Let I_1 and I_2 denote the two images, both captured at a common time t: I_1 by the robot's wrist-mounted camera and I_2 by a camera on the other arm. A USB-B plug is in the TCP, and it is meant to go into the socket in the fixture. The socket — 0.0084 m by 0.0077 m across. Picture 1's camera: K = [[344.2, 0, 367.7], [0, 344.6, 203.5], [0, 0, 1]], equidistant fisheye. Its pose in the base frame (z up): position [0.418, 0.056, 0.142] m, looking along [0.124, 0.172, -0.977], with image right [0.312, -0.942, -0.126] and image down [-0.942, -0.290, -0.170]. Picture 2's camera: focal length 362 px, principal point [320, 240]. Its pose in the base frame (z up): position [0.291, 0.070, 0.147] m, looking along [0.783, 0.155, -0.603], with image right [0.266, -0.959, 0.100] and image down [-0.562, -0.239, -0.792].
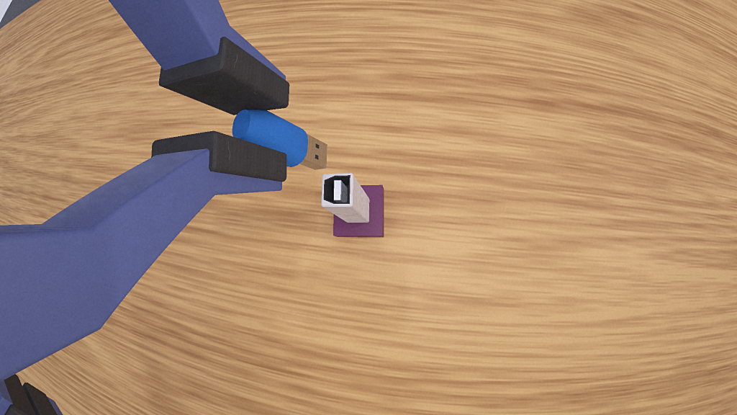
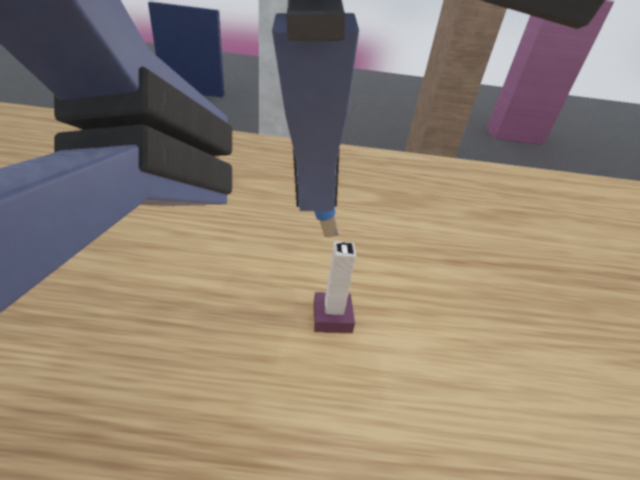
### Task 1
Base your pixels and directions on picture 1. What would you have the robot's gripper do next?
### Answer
Tilt the USB-B plug's tail end 19.8 degrees right, pivoting on its tip. Shift the USB-B plug 6.2 mm right and 10.5 mm down in the image. Then guide it straight in.
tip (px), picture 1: [318, 158]
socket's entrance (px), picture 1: [336, 189]
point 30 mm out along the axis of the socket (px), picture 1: [309, 162]
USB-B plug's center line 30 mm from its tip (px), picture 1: [252, 129]
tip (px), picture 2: [331, 232]
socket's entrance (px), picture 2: [344, 248]
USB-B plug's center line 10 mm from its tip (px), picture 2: [326, 217]
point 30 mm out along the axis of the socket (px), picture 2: [354, 195]
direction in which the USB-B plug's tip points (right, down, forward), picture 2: [0.24, 0.76, 0.61]
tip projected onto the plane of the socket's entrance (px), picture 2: [330, 234]
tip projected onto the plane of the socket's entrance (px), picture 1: [319, 159]
